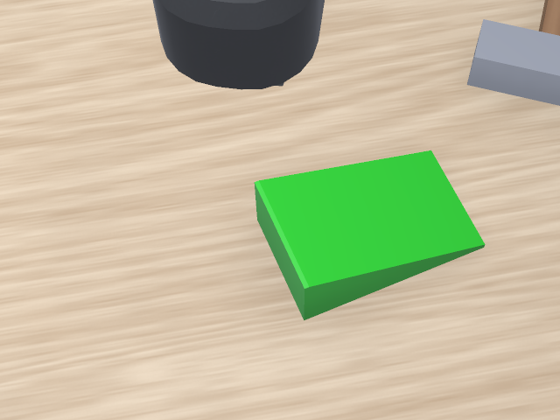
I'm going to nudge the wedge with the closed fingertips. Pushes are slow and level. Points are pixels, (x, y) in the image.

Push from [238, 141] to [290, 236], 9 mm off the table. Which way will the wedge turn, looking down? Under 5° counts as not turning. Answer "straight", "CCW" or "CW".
CCW
